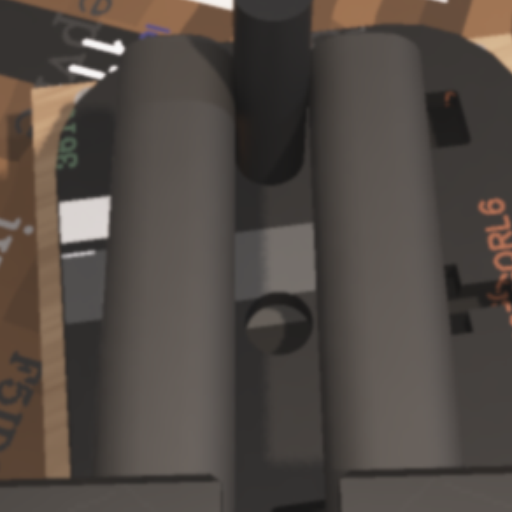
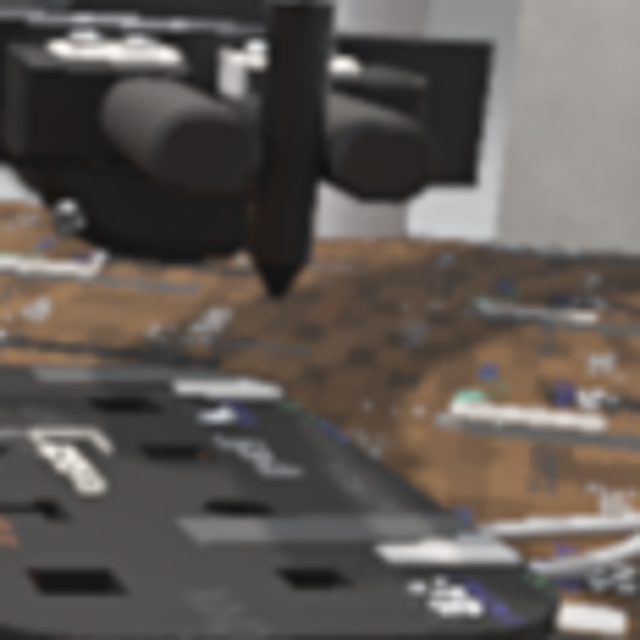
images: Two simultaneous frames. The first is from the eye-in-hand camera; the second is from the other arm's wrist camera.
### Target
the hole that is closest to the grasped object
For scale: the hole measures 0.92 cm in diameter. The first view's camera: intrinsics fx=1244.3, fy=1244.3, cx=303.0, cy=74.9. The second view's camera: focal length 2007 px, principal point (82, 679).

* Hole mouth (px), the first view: (279, 322)
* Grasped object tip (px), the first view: (269, 179)
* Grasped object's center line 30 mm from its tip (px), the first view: (272, 14)
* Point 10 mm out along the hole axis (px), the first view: (279, 289)
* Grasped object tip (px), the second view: (276, 297)
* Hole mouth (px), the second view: (238, 508)
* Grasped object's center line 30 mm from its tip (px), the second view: (299, 32)
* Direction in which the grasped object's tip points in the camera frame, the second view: [-0.05, 0.92, 0.38]
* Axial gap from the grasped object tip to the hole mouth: 27.5 mm
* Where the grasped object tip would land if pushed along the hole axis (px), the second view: (255, 521)
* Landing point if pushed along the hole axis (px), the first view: (269, 283)

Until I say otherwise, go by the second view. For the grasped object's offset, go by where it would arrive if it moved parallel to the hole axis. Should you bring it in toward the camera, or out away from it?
Out away from it

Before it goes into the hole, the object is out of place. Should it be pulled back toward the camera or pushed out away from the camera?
Pushed out

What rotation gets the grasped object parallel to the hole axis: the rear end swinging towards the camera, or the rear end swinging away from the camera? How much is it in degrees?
Away, 2°

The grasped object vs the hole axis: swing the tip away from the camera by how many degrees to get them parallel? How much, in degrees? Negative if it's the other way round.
-2
